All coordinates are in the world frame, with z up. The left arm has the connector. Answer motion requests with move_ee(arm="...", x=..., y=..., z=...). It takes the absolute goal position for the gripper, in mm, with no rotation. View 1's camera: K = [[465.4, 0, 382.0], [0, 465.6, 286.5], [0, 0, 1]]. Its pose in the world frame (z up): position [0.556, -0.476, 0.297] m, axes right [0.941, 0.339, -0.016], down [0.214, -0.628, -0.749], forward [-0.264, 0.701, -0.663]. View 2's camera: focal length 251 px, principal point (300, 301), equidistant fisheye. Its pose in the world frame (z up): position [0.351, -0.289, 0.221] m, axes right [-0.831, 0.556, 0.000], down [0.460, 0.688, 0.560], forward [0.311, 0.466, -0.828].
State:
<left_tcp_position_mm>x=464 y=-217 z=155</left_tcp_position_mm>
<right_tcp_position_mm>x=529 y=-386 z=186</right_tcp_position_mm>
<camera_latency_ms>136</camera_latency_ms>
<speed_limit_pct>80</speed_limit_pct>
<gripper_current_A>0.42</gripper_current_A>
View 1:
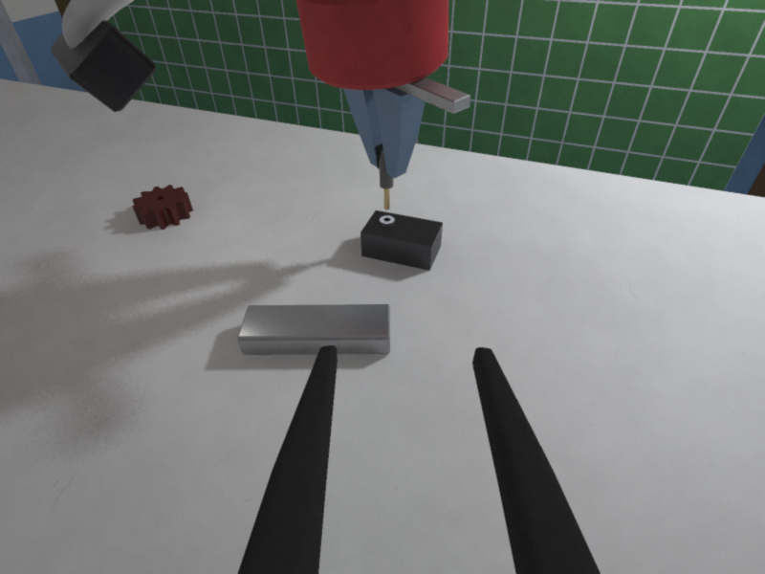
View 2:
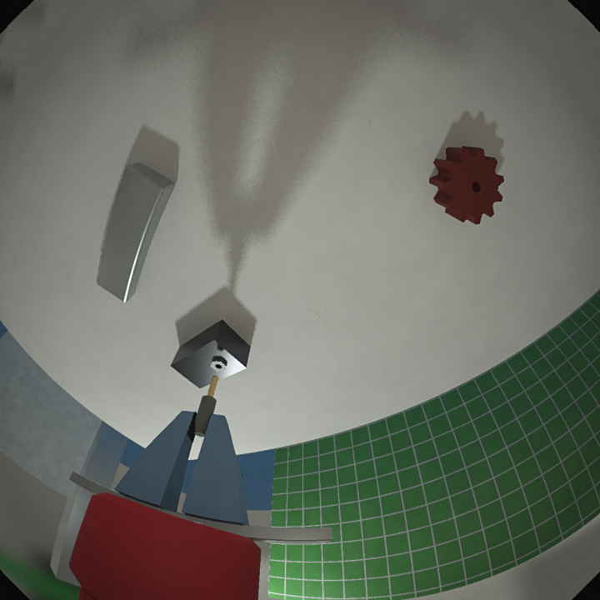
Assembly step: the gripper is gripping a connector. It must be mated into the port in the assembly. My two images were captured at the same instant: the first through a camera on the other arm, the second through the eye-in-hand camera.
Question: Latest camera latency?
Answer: 136 ms
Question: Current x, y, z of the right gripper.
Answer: x=529 y=-386 z=186
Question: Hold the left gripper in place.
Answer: move_ee(arm="left", x=464, y=-217, z=155)
